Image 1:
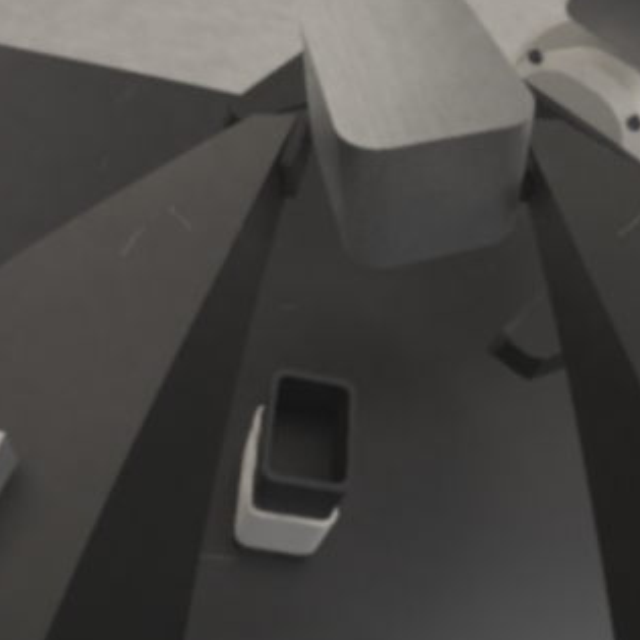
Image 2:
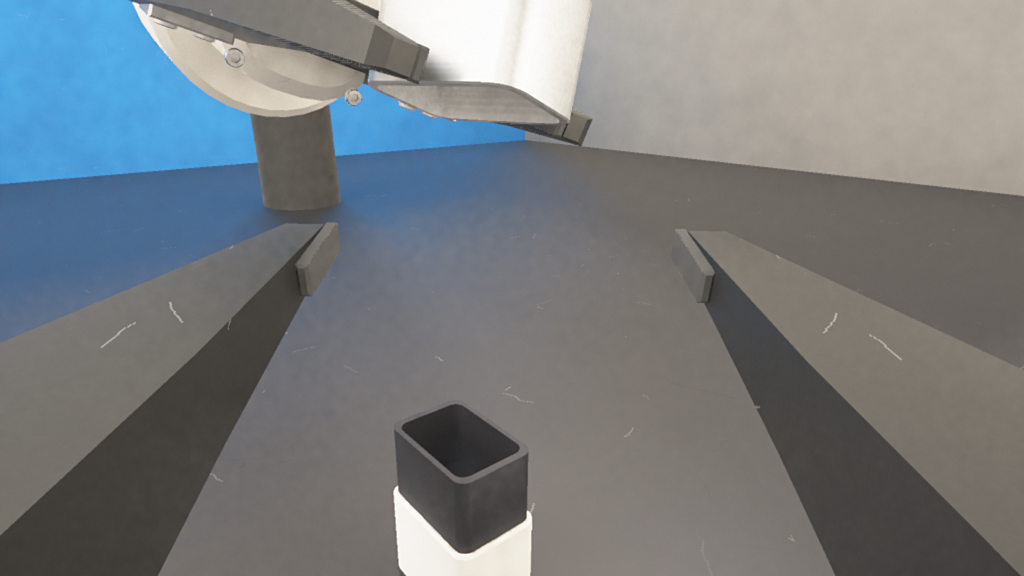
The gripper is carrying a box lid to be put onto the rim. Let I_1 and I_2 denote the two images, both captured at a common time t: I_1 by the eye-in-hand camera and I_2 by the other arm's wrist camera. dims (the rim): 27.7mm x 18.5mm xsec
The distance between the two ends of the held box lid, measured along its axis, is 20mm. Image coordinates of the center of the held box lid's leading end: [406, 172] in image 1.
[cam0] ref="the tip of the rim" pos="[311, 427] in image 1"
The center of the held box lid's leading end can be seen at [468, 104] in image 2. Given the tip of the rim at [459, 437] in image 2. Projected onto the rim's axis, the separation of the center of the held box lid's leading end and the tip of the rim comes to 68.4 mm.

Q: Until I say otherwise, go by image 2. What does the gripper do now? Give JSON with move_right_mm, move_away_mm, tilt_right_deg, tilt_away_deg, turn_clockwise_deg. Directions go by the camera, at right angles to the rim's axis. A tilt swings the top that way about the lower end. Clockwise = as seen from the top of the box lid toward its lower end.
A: {"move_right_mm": -3.2, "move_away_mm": 1.4, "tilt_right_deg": -11, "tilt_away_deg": -15, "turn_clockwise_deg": 16}
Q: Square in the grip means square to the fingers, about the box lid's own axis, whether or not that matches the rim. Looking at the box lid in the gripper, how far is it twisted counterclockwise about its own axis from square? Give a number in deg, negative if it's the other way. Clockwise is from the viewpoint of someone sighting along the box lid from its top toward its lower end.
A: 17
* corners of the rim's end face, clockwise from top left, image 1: [274, 366], [355, 381], [352, 493], [260, 478]
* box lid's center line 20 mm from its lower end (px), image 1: [408, 55]
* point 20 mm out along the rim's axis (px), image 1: [333, 377]
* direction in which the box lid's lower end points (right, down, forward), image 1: [-0.02, 0.71, 0.71]
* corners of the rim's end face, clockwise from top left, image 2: [389, 424], [457, 397], [534, 450], [460, 487]
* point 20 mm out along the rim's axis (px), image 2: [456, 353]
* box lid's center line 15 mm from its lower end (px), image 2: [484, 17]
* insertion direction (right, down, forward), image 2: [-0.01, 0.94, 0.34]
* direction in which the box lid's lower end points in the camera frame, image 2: [-0.18, 0.98, 0.07]
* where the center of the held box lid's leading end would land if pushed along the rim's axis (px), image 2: [473, 440]
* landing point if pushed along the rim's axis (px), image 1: [303, 414]
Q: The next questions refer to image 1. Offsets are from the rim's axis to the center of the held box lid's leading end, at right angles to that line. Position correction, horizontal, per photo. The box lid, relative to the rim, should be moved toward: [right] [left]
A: Right
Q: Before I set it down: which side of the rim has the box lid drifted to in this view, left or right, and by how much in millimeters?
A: Left, 3 millimeters
